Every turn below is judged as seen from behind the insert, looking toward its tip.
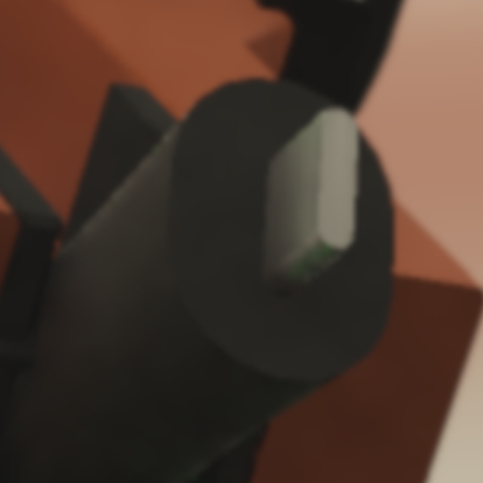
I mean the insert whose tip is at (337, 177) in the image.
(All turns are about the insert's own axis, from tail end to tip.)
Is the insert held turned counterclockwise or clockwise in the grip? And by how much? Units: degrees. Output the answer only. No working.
8° counterclockwise
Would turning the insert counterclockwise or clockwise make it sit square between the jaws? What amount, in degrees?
8° clockwise
